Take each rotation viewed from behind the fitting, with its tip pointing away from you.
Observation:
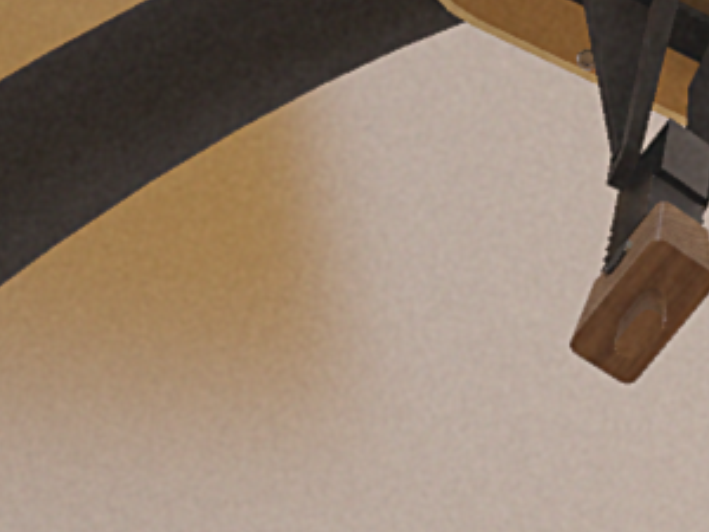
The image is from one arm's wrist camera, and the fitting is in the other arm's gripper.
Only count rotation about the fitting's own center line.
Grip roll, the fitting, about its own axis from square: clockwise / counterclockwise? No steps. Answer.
counterclockwise
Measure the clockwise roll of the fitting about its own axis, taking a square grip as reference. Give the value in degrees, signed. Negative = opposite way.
-11
